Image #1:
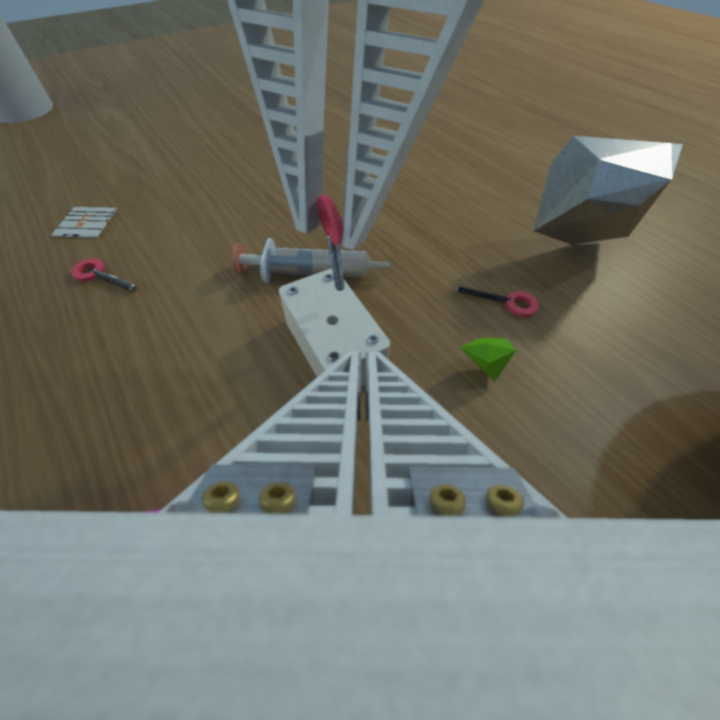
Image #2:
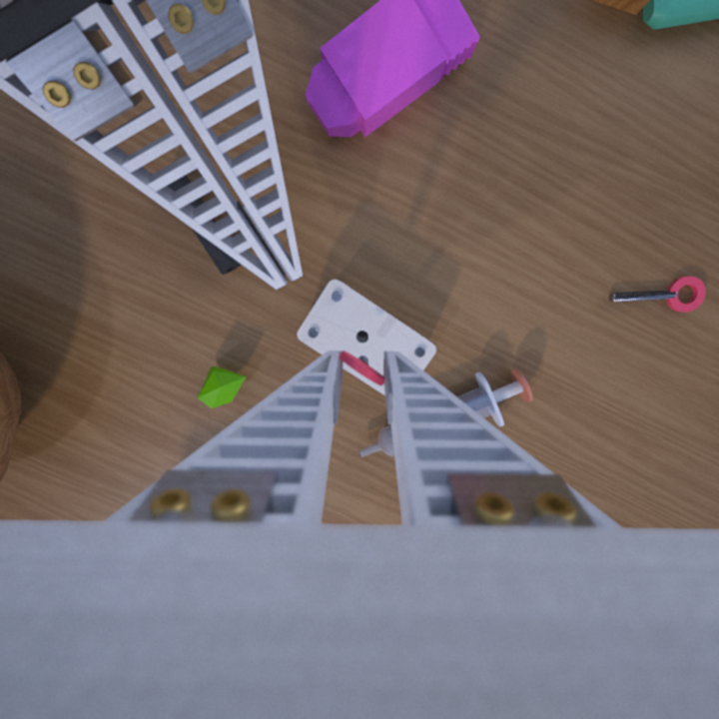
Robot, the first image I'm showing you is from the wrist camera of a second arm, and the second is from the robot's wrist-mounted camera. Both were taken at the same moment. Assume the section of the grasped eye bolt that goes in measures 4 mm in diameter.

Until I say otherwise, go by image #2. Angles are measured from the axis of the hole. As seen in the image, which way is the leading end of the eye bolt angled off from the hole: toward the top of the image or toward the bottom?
bottom

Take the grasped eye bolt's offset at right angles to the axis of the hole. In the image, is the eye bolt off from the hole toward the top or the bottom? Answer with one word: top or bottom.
bottom
